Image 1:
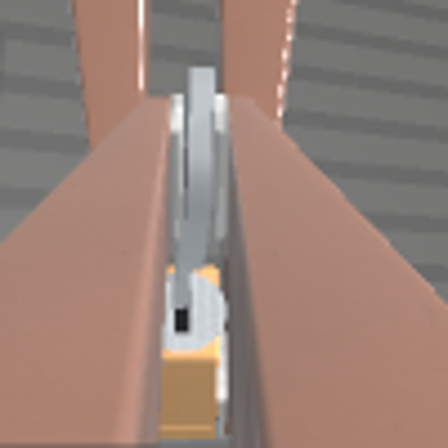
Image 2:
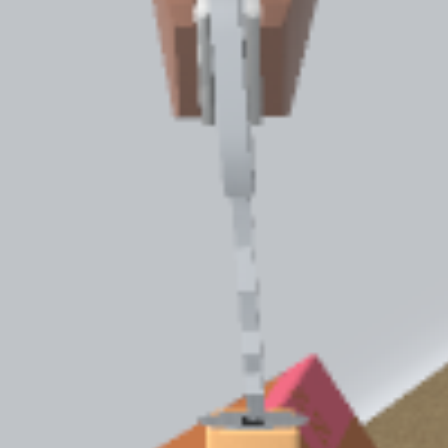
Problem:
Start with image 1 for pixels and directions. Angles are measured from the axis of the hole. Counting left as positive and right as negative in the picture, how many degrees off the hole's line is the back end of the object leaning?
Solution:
-3.7°

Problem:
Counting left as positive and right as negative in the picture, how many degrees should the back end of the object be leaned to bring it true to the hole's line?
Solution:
3.7°

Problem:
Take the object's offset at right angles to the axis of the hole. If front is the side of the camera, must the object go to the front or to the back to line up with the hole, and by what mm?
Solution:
To the front, 1.9 mm.

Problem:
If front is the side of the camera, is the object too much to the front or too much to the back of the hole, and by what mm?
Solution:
Too much to the back, 1.9 mm.

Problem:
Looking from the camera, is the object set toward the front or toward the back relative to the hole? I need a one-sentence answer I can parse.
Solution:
It is set toward the back.
